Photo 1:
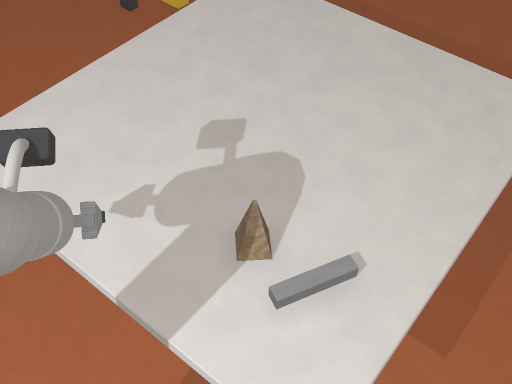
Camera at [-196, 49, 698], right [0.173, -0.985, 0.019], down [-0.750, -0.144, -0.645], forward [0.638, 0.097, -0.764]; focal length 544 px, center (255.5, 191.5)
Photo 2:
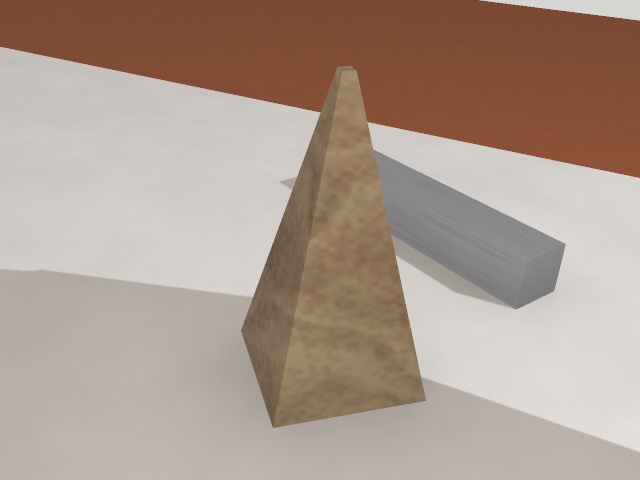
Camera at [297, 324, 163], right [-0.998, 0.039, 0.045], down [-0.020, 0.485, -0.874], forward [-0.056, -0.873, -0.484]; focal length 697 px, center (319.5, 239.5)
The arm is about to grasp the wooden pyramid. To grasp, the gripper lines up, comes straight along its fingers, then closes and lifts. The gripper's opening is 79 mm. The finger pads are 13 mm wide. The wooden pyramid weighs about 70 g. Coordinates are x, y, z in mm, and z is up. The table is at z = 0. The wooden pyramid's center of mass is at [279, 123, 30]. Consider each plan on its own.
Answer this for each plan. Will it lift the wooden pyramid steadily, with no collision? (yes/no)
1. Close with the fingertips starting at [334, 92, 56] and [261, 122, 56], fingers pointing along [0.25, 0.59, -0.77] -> no
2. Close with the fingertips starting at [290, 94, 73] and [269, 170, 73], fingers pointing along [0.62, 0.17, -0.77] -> yes
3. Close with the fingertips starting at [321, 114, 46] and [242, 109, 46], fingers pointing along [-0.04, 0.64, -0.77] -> yes
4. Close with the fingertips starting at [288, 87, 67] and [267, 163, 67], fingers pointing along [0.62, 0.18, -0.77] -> yes
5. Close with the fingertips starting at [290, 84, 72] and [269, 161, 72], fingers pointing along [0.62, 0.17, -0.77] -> yes
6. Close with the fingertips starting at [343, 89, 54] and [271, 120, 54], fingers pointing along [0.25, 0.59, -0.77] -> no
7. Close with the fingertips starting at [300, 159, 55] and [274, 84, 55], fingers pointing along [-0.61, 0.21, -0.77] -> no
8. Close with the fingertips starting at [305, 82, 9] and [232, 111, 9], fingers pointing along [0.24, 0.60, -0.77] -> no
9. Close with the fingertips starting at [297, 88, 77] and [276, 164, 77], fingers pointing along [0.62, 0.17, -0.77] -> yes
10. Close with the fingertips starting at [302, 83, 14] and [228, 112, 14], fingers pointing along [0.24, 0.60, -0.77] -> no
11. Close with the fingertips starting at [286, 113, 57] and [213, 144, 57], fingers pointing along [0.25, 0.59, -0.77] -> no
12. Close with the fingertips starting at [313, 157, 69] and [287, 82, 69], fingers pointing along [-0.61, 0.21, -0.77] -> no
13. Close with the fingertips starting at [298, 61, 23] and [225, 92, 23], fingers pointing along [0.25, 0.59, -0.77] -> no
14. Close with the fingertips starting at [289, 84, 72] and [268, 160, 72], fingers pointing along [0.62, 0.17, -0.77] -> yes
